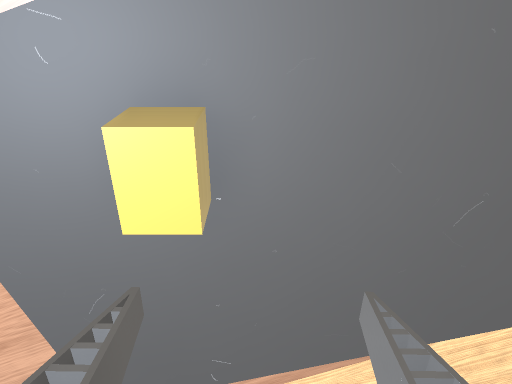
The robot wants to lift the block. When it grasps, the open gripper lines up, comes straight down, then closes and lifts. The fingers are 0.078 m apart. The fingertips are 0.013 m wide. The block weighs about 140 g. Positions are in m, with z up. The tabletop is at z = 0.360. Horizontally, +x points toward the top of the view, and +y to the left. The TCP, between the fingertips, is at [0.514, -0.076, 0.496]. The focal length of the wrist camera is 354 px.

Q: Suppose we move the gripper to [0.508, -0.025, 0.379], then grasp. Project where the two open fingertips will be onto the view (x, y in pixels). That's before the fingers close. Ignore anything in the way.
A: [117, 179] and [235, 182]

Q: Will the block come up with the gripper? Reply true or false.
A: true

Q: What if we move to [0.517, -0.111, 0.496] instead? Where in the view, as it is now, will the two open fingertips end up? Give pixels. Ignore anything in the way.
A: [239, 294] and [462, 298]

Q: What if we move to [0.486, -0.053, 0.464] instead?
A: [120, 296] and [287, 300]
